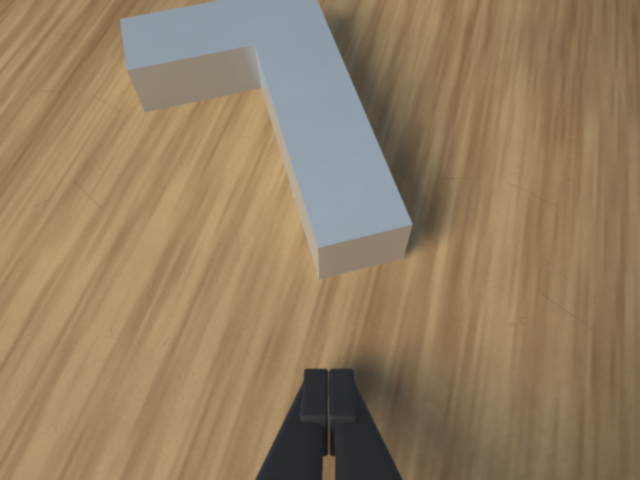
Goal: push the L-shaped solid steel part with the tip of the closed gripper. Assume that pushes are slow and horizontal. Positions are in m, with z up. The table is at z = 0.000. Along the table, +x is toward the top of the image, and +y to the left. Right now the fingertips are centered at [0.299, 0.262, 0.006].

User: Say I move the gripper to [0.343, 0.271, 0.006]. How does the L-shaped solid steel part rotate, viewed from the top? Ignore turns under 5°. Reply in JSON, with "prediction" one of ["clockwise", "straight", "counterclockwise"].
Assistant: {"prediction": "straight"}

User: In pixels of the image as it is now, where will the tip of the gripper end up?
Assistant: [296, 235]
